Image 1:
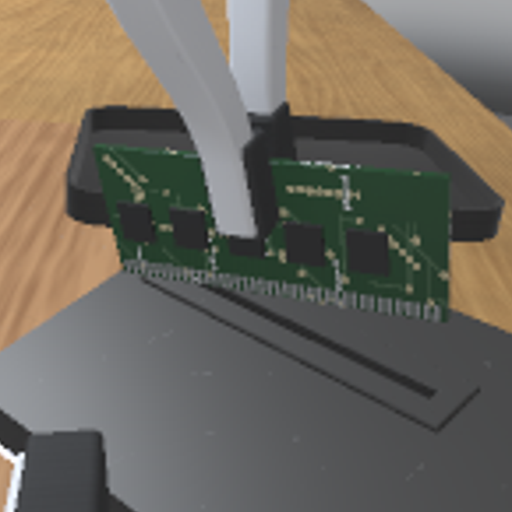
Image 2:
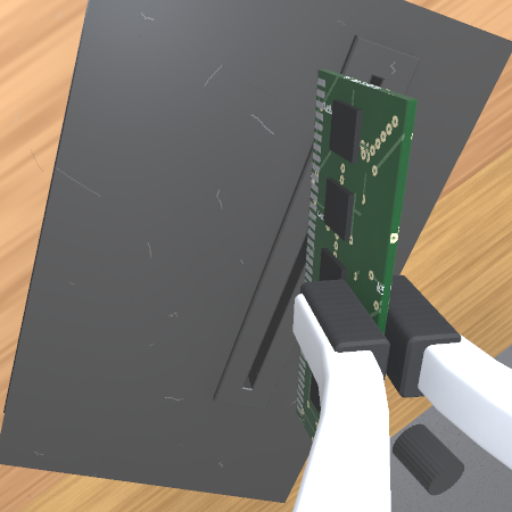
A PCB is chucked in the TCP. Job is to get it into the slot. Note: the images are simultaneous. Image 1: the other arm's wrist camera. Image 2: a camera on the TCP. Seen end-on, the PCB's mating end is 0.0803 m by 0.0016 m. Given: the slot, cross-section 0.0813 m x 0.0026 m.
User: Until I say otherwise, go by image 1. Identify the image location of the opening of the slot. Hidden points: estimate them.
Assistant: [289, 324]
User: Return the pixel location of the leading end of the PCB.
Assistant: [272, 293]
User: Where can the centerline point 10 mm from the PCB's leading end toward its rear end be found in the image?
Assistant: [267, 255]
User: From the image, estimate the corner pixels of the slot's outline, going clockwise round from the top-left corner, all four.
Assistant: [173, 272], [181, 267], [434, 389], [427, 396]
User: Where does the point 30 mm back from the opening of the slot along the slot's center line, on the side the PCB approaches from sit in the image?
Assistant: [271, 215]
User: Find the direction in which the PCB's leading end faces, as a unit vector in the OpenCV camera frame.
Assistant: [0.13, 0.78, 0.62]
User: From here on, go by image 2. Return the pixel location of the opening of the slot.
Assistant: [304, 252]
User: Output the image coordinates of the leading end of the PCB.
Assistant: [308, 264]
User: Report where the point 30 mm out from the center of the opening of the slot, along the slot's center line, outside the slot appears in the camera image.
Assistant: [346, 319]
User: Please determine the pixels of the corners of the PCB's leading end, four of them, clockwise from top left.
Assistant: [317, 79], [325, 79], [302, 404], [296, 405]
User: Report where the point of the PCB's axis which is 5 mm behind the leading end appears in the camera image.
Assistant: [317, 274]
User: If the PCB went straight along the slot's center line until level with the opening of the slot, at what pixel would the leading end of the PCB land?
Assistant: [296, 245]
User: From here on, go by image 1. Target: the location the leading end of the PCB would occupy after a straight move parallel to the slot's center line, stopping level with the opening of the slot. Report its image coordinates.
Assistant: [278, 328]
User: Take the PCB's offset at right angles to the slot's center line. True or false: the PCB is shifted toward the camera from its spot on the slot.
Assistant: True
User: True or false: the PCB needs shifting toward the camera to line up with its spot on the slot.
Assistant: False
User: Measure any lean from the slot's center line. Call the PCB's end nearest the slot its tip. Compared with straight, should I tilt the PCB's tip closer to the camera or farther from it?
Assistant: Farther from the camera.
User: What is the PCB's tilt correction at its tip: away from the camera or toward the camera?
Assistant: The tip needs 5° away from the camera.
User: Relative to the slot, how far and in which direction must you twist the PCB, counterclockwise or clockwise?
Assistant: Twist it 19° clockwise.
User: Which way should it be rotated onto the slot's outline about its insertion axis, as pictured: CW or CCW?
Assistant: CW
